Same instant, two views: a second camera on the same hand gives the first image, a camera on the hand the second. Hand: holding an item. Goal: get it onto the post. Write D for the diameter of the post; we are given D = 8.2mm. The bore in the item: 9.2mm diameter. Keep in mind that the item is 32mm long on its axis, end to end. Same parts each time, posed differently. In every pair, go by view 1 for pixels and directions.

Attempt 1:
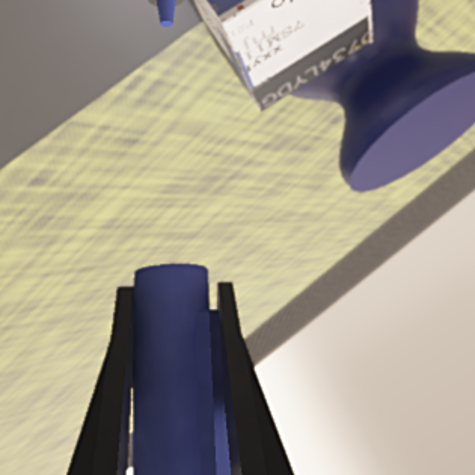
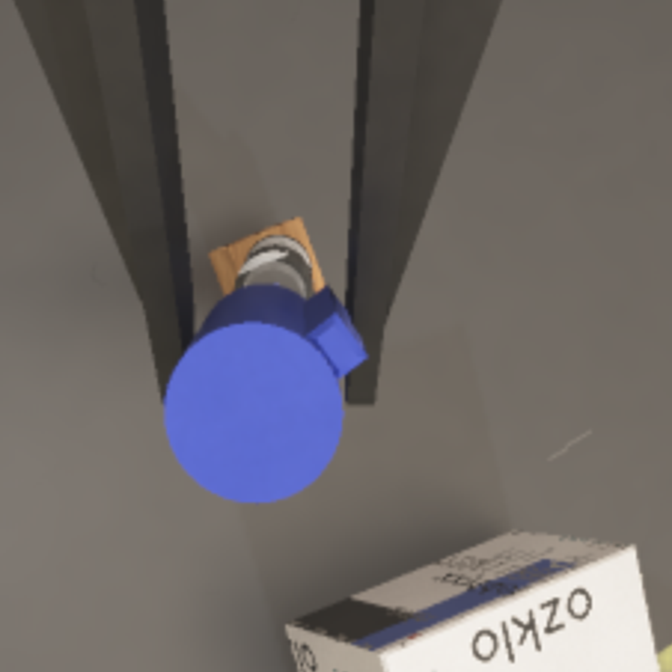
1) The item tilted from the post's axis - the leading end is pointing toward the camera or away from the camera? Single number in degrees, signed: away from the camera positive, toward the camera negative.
0
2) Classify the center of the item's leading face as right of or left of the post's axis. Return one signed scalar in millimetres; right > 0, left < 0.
0.0
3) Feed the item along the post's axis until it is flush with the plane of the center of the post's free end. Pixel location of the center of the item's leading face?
(166, 24)

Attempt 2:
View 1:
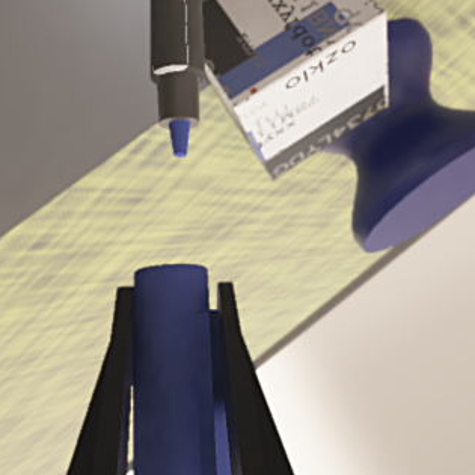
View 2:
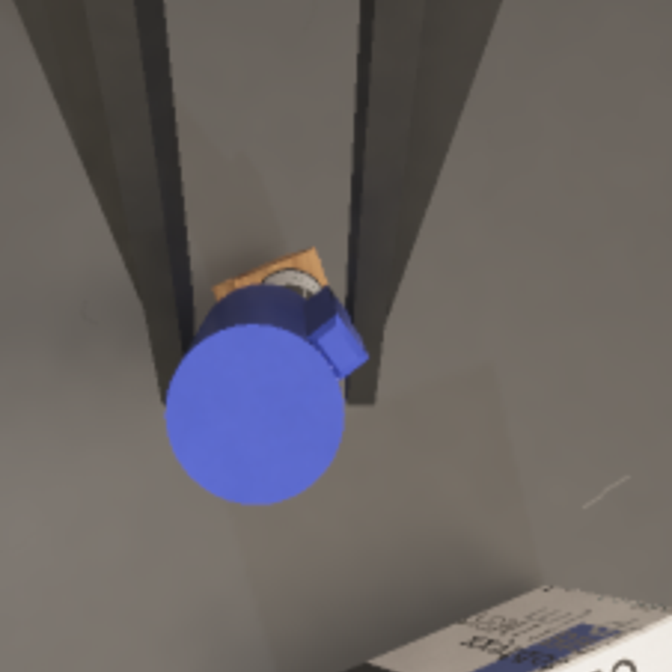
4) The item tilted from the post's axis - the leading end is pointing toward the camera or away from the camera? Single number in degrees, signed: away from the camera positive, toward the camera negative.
0
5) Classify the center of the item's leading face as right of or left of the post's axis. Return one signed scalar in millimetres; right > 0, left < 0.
-2.0
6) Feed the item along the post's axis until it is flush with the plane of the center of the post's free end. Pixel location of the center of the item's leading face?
(168, 149)

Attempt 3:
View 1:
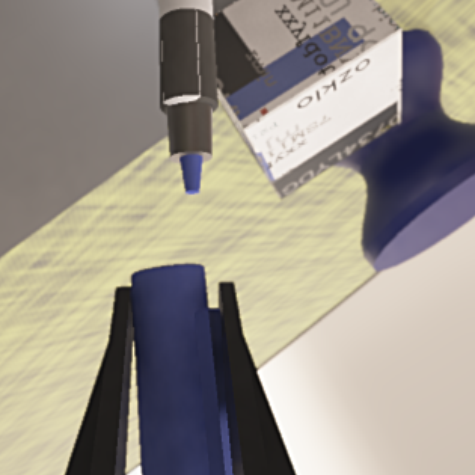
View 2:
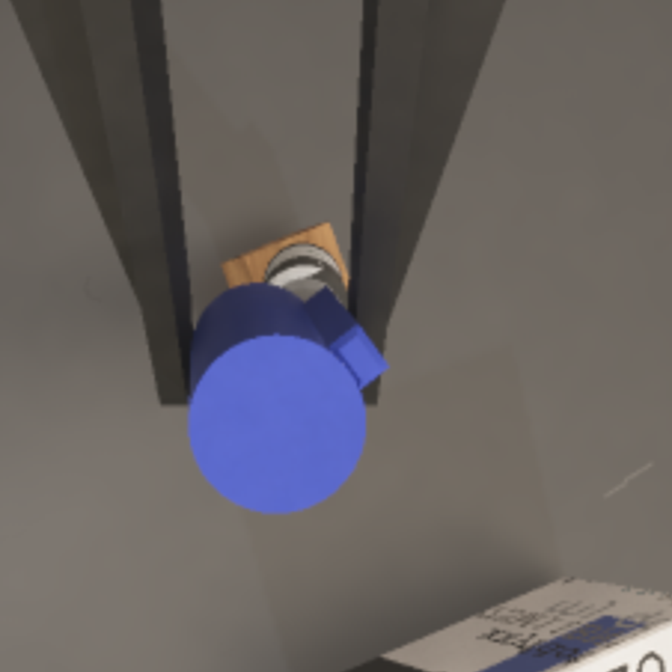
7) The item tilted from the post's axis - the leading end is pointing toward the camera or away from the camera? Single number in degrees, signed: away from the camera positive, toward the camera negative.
-2
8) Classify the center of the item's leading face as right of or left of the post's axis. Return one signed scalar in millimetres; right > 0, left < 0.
-4.4
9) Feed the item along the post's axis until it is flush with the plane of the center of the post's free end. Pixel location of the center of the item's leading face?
(166, 193)

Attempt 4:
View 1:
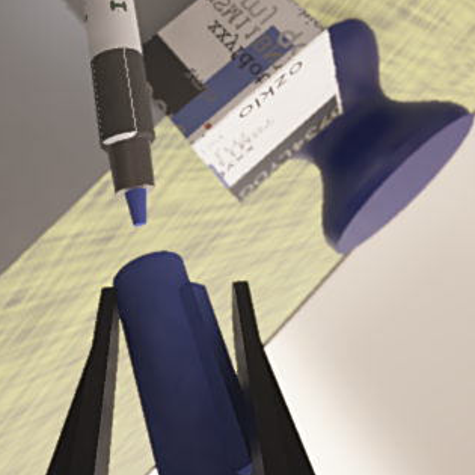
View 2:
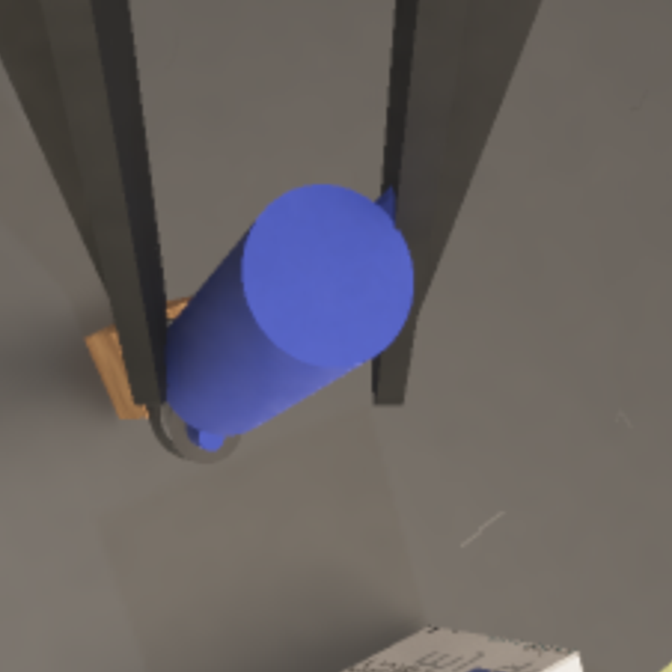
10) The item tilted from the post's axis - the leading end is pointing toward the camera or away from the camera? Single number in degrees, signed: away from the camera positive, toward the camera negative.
18
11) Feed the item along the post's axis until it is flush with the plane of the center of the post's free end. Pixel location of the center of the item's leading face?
(139, 213)

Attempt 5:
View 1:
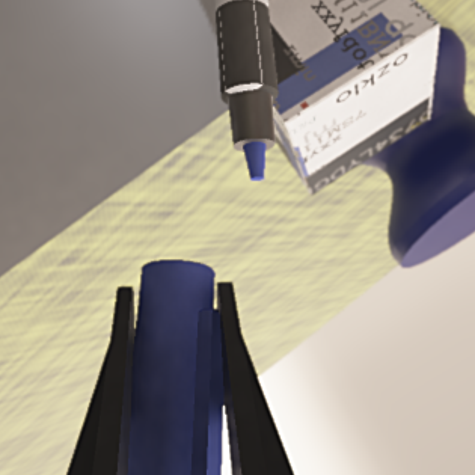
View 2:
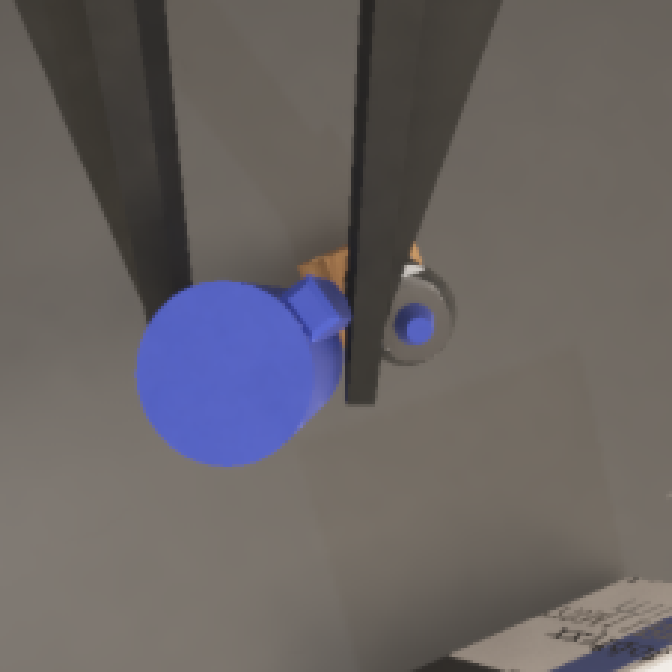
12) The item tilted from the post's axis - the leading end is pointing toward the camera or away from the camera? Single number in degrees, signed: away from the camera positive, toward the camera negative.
5
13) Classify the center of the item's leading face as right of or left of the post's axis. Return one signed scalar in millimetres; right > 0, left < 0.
-13.8
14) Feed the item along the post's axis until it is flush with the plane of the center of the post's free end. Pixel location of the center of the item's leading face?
(176, 183)
